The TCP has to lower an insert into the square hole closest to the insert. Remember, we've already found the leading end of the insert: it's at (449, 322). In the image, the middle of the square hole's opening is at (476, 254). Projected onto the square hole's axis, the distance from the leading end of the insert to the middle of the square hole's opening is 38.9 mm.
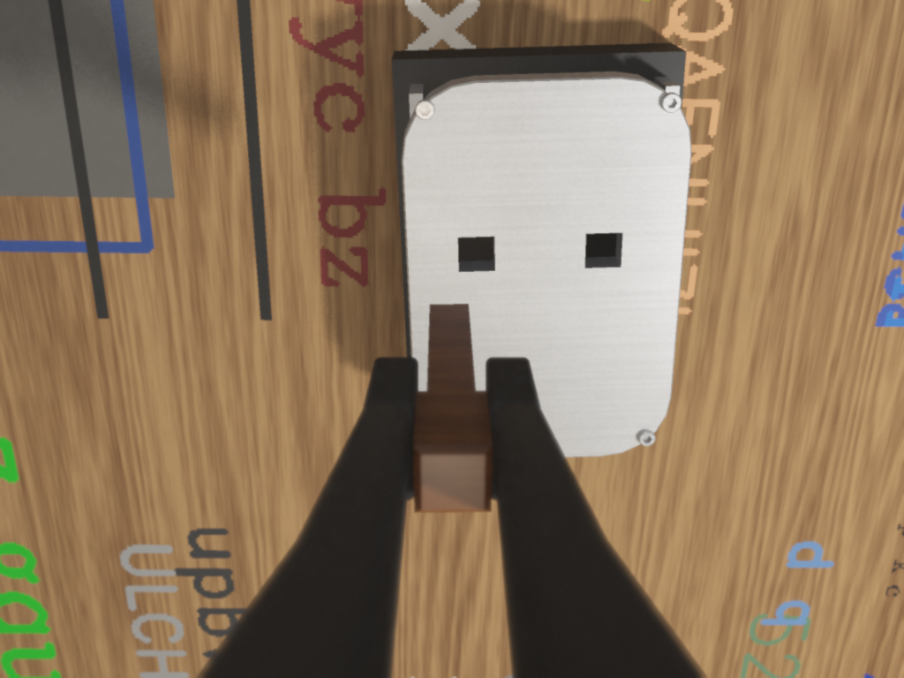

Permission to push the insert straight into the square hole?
Not yet. Swing the insert's rear end 3° to the far side, pivoting on its tip. Shift the insert 6.7 mm right and 1.0 mm to the far side. Then slide it straight in.
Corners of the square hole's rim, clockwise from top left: (457, 237), (494, 236), (495, 271), (458, 272)
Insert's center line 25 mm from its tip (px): (450, 377)
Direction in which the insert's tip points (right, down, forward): [-0.01, -0.38, 0.93]
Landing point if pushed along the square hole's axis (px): (446, 252)
